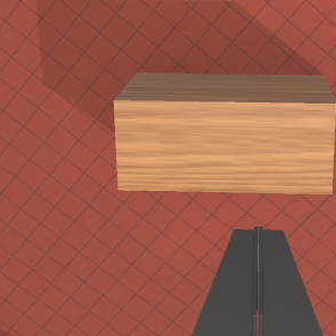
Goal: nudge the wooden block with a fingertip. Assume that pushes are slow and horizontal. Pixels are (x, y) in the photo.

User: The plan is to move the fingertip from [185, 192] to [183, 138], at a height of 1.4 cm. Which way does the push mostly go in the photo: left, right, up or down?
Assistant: up

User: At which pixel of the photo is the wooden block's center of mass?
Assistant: [227, 129]

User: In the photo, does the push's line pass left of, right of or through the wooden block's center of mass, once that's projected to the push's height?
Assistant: Left of it

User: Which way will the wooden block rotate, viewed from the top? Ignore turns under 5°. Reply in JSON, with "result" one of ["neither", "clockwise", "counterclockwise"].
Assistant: {"result": "clockwise"}
